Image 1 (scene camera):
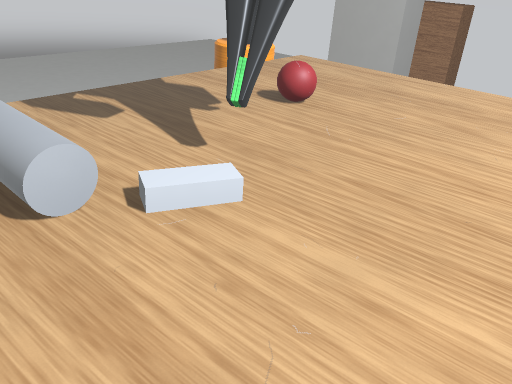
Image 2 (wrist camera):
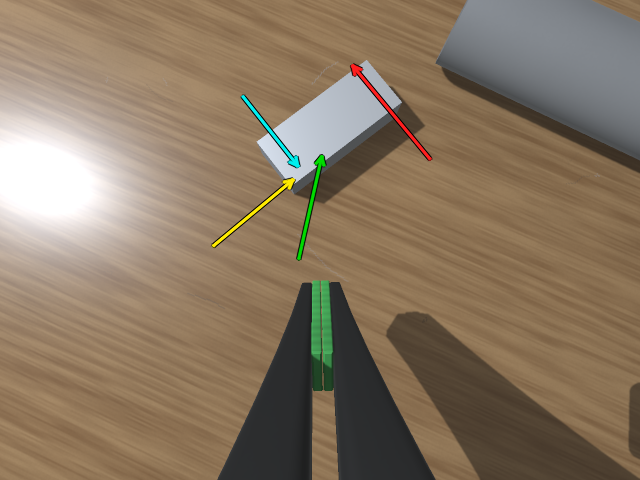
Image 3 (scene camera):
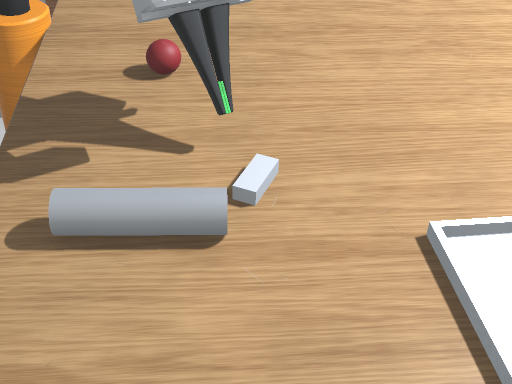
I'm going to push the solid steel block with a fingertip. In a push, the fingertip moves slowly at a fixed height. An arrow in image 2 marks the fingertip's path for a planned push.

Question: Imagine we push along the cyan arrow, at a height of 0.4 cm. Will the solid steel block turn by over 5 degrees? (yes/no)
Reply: yes
